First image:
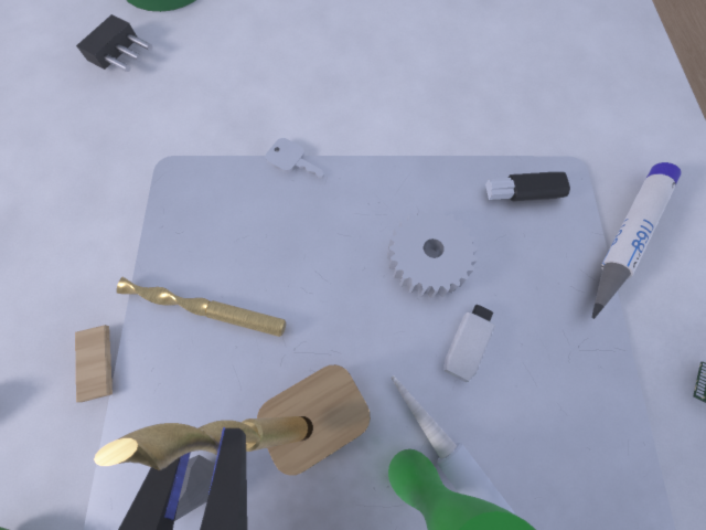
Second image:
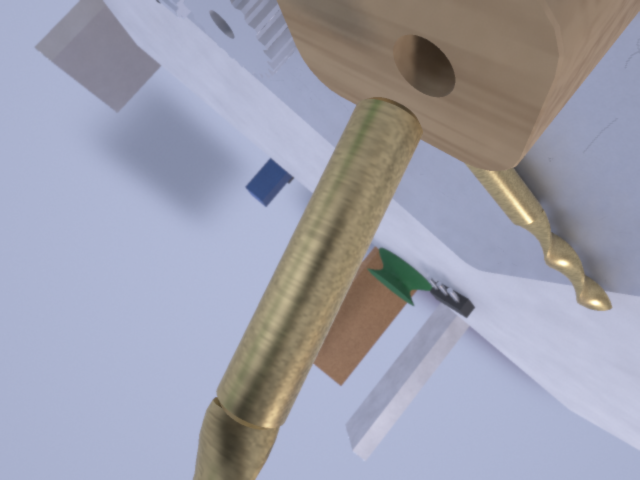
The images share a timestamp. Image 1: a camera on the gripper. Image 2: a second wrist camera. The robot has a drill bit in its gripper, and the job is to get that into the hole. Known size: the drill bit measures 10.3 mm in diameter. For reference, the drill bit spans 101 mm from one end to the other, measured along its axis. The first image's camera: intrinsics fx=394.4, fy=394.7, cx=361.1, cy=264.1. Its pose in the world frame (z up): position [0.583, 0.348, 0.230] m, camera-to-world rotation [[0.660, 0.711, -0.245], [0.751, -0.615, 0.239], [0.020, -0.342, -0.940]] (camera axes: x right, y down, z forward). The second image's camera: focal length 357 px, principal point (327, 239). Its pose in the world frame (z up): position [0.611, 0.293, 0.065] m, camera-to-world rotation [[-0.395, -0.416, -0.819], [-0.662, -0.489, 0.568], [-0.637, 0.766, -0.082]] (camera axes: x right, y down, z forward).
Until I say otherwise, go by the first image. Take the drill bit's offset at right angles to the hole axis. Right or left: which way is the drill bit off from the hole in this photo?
It's off to the left.
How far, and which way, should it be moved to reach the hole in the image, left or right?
1 mm right
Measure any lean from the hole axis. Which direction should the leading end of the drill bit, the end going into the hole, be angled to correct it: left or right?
left
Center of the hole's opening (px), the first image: (301, 428)
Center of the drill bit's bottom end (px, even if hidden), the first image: (297, 428)
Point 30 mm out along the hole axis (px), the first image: (292, 432)
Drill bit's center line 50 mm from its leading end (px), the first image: (240, 436)
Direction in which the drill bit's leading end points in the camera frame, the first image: [0.22, 0.33, 0.92]
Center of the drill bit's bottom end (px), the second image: (391, 114)
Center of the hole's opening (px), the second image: (423, 68)
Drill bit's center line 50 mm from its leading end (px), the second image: (233, 442)
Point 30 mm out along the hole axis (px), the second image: (287, 228)
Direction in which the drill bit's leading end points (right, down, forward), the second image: [0.44, -0.90, 0.05]
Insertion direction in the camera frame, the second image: [0.64, -0.77, 0.08]
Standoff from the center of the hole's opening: 8 mm
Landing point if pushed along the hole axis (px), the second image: (427, 73)
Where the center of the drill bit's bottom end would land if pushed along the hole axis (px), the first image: (299, 427)
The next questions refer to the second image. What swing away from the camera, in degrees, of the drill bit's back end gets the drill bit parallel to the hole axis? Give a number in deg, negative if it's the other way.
-0.2
